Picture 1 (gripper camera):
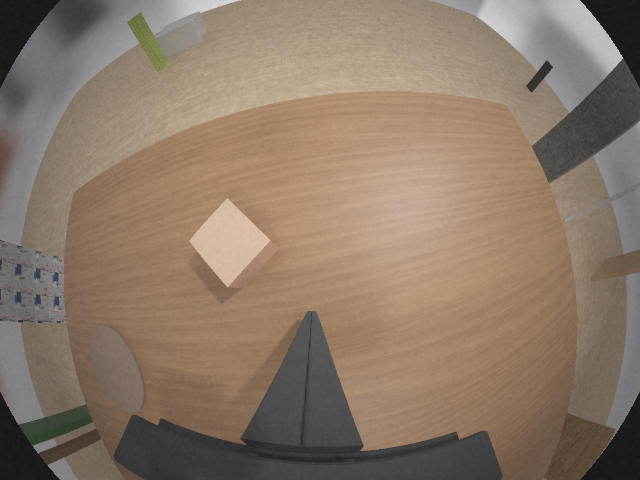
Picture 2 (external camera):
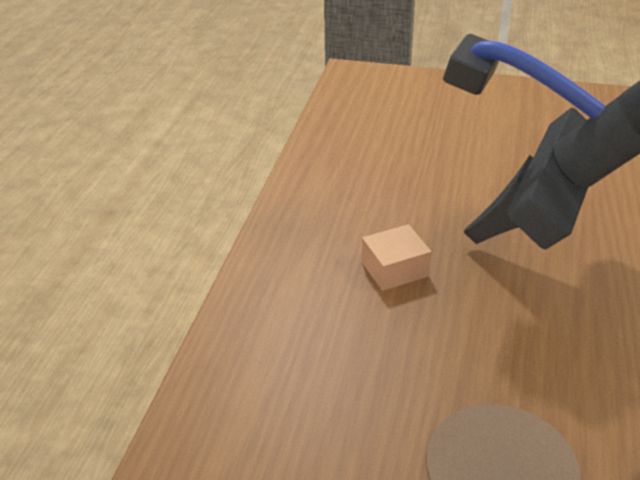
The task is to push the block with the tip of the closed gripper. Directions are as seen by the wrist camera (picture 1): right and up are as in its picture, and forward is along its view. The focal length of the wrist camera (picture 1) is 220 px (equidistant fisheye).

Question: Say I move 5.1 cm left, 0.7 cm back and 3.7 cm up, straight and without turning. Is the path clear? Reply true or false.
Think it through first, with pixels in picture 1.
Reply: Path of the gripper's tip: (312, 319) to (233, 266)
Height above the table: 1.1 cm to 2.7 cm
After 5.0 cm, a finger hits the block at (244, 268).
Answer: false

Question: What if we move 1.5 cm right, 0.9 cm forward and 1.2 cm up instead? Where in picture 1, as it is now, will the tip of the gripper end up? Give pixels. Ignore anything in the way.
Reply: (333, 299)
